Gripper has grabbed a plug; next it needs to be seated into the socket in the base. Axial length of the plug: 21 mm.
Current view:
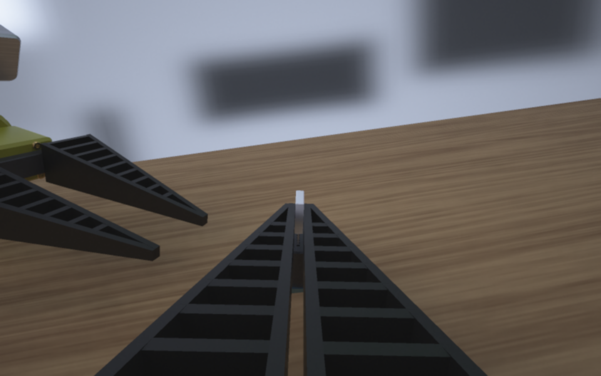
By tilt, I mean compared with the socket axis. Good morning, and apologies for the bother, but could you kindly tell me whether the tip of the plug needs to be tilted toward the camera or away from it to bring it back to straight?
Toward
